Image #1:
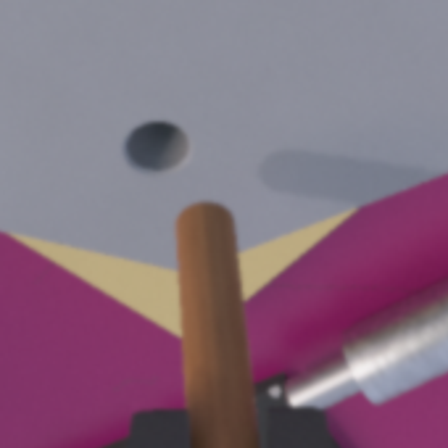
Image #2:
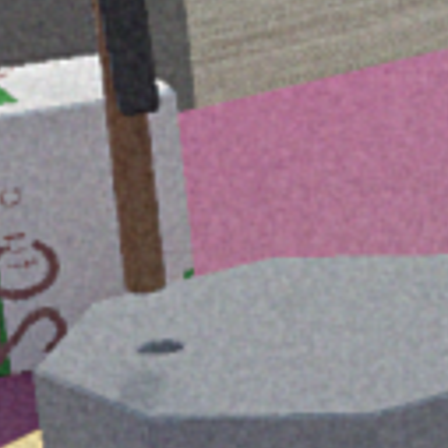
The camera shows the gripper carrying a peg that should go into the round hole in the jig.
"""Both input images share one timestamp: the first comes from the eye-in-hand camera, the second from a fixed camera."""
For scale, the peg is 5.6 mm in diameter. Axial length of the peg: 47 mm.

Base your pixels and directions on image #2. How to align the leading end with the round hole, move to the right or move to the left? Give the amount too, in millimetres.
right, 1.1 mm

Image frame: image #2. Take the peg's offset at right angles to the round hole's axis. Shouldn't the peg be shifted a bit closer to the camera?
No

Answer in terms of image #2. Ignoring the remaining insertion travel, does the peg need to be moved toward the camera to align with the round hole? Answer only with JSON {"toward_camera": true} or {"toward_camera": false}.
{"toward_camera": false}
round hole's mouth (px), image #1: [158, 148]
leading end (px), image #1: [204, 221]
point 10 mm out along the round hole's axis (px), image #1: [161, 216]
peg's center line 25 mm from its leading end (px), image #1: [223, 436]
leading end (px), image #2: [145, 288]
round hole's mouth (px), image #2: [160, 347]
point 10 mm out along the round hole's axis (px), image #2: [152, 275]
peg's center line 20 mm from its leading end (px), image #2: [129, 142]
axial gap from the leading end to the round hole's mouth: 9.5 mm
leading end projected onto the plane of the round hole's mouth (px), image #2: [153, 356]
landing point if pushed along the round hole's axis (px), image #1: [199, 158]
